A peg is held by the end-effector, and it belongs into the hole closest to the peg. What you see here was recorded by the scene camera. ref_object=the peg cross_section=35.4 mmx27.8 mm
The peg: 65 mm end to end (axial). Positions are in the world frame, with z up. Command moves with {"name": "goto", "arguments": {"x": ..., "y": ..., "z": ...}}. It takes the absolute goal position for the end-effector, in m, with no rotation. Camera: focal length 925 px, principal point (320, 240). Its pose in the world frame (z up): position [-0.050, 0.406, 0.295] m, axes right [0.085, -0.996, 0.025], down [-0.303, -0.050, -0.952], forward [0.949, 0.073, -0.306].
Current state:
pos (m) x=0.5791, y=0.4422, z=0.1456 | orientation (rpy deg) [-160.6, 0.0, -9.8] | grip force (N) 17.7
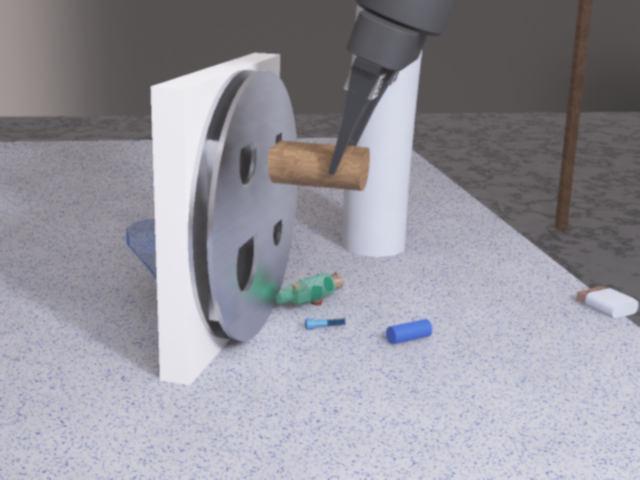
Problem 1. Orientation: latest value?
[-160.6, 0.0, -9.8]
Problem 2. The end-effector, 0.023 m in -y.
{"name": "goto", "arguments": {"x": 0.5791, "y": 0.4192, "z": 0.1456}}
